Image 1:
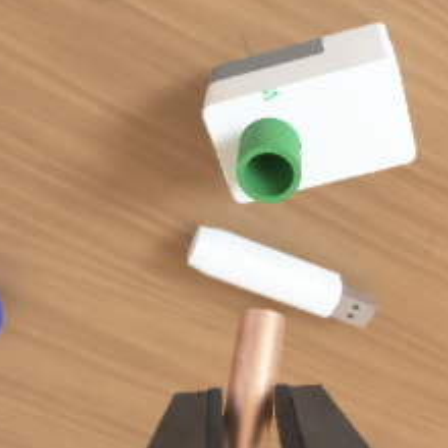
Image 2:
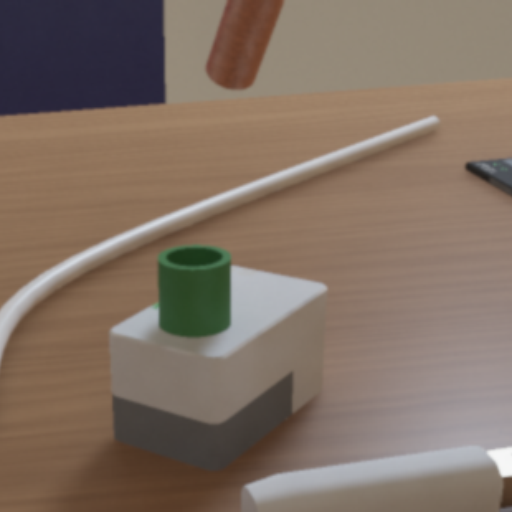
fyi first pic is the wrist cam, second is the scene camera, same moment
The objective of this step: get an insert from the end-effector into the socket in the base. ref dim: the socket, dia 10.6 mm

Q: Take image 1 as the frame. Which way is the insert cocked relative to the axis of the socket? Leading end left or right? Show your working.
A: Leading end at [262, 317]
20 mm back along its center line: [246, 424]
If it were straight, that would be at [259, 393]
The difference has a component of 11.3 px left
At about 5.95 px/mm, that's 11.3 / 5.95 = 1.9 mm
Its rear end leans asin(1.9 / 20) = 5° that way, so its leading end points right
Final answer: Right
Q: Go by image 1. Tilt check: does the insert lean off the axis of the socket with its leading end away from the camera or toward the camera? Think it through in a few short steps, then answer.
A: If it were straight, the insert would be seen about 39° from end-on
It's seen about 71° from end-on
Its rear end leans 71 - 39 = 32° away from the camera, so its leading end points toward the camera
Final answer: Toward
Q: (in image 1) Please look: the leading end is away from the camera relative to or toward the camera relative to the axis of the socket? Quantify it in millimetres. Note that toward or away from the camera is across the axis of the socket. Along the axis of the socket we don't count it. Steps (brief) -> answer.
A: Image 1: leading end at [262, 317], socket at [268, 175]
Image 2: leading end at [230, 72], socket at [194, 256]
Let g be the gap along the axis, d the offset away from image 1's camera, and s the offset to the right in image 1
s ≈ -0.1 mm
In image 1 it looks 25.7 mm out along the axis: 0.48 g + 0.88 d = 25.7
In image 2 it looks 30.2 mm out along the axis: 0.94 g - 0.26 d + 0.21 s = 30.2
Solving: g = 35.0 mm, d = 10.1 mm
Final answer: Away, 10.1 mm
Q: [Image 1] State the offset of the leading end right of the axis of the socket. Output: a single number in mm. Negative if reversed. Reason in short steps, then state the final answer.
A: Leading end at [262, 317], socket at [268, 175]
Gap along the axis ≈ 34.9 mm
Pushed straight in, it lands at [266, 216]
Its miss has a component of 0.4 px left
Scale that way ≈ 4.69 px/mm
Offset = 0.4 / 4.69 = 0.1 mm
Final answer: -0.1
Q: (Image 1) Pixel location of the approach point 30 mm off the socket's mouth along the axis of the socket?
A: [265, 256]
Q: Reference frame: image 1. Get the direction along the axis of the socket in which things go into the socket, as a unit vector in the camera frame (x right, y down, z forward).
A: [-0.03, -0.60, 0.80]
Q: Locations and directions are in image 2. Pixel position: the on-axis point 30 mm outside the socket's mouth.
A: [193, 93]
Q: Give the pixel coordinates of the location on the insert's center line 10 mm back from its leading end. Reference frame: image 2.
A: [247, 23]
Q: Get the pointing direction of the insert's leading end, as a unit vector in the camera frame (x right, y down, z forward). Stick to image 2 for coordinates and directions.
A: [-0.16, 0.55, 0.82]
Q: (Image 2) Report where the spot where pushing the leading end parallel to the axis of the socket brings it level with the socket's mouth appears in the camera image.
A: [229, 271]
